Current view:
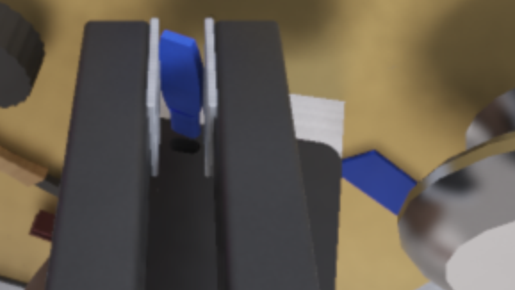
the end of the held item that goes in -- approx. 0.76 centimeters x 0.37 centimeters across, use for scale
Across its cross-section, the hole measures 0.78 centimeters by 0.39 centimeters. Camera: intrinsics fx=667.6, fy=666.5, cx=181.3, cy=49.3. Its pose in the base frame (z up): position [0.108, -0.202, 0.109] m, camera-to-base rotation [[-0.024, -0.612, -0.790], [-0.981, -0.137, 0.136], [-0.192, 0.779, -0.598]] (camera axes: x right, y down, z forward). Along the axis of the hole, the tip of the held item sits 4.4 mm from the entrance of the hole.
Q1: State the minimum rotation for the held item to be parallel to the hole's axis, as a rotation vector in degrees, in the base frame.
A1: [0, 2, -1]
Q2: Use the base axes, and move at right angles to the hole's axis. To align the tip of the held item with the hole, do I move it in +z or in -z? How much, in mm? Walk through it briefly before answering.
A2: Move right ≈ -0.6 mm, along [0.00, -0.98, -0.22]
Move away from the camera ≈ -2.0 mm, along [0.00, 0.22, -0.98]
z: -0.6 × -0.22 + -2.0 × -0.98 = 2.1 mm
Answer: 2.1 mm +z
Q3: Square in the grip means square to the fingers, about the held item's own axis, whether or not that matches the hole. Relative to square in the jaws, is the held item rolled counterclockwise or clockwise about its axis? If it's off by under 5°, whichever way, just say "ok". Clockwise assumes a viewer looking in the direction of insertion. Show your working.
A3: Across its tip, its midline runs from (172, 123) to (200, 134)
Square in the fingers, that would run from (171, 129) to (201, 128)
So it's rolled about 25° clockwise
Answer: Clockwise
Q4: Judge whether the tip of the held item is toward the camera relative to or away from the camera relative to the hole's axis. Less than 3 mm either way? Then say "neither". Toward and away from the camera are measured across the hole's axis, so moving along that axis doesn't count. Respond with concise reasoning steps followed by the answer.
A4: Tip at (186, 129), hole at (184, 145)
Gap along the axis ≈ 4.4 mm
Pushed straight in, it lands at (186, 138)
Its miss has a component of 7.2 px away from the camera
Scale that way ≈ 3.52 px/mm
Offset = 7.2 / 3.52 = 2.0 mm
Answer: neither
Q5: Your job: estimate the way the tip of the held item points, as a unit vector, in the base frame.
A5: [-1.00, -0.02, -0.03]
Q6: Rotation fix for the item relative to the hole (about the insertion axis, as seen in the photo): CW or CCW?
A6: CCW
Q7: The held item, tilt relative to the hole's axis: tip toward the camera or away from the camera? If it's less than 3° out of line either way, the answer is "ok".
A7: ok
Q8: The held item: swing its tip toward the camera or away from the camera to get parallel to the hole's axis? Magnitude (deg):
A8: 1° toward
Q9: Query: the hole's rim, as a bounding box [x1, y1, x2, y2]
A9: [168, 137, 200, 153]
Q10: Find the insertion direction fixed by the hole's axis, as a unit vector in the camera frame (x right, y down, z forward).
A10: [0.02, 0.61, 0.79]
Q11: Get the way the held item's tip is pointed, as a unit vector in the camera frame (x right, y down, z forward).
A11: [0.05, 0.59, 0.80]
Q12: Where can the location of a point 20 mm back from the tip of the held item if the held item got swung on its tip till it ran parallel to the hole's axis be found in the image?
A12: (184, 82)
